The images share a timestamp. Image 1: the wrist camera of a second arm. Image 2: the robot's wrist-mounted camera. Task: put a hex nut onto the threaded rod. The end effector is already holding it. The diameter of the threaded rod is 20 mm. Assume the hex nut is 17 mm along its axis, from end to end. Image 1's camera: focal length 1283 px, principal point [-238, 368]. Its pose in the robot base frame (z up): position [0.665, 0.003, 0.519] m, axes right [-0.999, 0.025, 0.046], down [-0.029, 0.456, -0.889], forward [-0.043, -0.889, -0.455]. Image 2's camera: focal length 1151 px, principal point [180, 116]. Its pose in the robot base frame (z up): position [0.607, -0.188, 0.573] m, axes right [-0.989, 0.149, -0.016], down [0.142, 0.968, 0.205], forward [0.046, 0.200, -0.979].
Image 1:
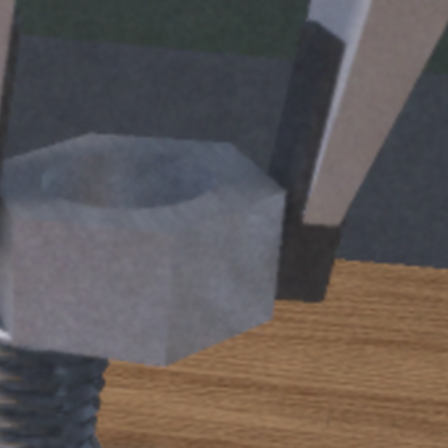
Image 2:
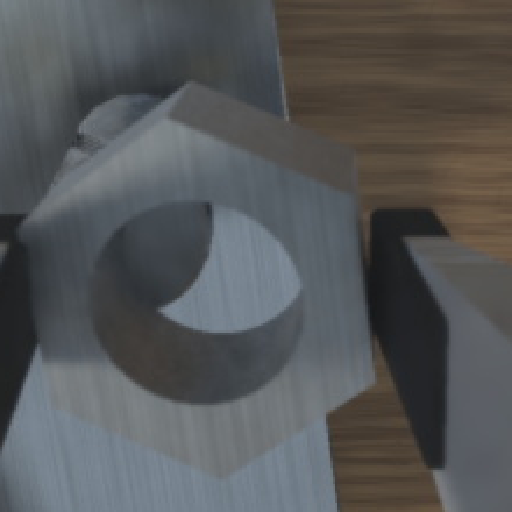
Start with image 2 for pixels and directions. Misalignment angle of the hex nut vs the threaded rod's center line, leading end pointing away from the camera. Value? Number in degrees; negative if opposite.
-2

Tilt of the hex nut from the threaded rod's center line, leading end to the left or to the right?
Right

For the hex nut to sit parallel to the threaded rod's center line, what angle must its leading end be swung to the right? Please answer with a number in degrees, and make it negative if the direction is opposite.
-8

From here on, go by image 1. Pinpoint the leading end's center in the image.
[121, 302]

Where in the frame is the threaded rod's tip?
[39, 311]

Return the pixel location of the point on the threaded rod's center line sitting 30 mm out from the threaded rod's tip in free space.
[75, 86]

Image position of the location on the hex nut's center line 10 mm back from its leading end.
[124, 230]

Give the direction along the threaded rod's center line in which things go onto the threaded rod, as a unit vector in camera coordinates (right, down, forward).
[-0.05, 0.89, 0.45]

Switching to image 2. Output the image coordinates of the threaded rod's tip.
[124, 236]

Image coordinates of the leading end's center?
[216, 244]

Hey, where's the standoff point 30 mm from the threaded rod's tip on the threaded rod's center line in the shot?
[102, 343]

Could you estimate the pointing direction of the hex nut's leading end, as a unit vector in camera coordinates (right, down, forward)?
[0.15, -0.23, 0.96]

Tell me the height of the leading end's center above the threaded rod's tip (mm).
2

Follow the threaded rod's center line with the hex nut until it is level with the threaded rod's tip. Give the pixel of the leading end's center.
[216, 238]

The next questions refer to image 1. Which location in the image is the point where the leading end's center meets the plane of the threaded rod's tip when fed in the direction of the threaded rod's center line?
[118, 319]

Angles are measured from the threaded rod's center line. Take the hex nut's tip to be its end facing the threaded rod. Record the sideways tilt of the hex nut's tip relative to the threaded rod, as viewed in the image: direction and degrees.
Right, 7°

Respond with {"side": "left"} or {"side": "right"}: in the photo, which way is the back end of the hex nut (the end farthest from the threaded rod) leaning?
{"side": "left"}
